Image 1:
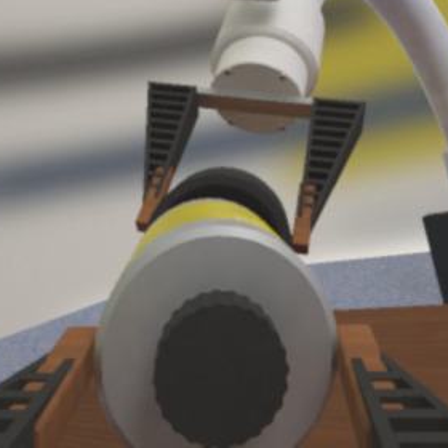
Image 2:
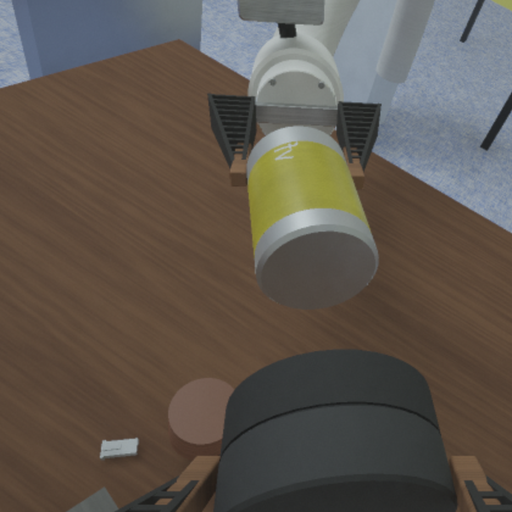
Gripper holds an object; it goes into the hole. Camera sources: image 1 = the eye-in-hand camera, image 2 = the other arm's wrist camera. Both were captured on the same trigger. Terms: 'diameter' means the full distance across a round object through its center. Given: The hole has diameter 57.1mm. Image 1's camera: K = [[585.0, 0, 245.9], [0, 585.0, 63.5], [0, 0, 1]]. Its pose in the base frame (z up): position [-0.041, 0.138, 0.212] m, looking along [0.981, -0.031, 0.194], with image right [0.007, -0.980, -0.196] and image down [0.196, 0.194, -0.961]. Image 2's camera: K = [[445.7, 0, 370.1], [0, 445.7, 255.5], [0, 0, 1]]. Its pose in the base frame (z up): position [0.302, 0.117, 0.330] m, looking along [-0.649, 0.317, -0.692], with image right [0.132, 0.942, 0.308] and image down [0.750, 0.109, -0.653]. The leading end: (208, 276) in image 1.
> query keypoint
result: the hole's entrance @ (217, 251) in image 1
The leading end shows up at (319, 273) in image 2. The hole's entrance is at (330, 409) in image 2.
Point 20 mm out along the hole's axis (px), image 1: (213, 262)
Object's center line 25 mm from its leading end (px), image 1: (210, 293)
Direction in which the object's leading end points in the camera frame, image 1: [-0.09, 0.15, 0.98]
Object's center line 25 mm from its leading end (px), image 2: (311, 235)
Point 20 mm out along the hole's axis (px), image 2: (327, 361)
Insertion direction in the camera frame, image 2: [0.13, 0.67, -0.73]
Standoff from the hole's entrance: 62.2 mm
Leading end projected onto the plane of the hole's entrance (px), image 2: (327, 401)
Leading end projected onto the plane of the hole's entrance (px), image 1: (220, 238)
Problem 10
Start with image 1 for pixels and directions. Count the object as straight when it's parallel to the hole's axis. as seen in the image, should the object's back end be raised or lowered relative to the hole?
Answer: it should be lowered.
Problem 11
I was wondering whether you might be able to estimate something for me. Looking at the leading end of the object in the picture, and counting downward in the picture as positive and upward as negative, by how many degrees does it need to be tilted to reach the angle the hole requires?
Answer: -4°
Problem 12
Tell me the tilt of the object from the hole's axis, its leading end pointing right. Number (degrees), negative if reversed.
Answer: -7
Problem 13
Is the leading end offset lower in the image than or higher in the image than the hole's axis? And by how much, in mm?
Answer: Higher, 5.6 mm
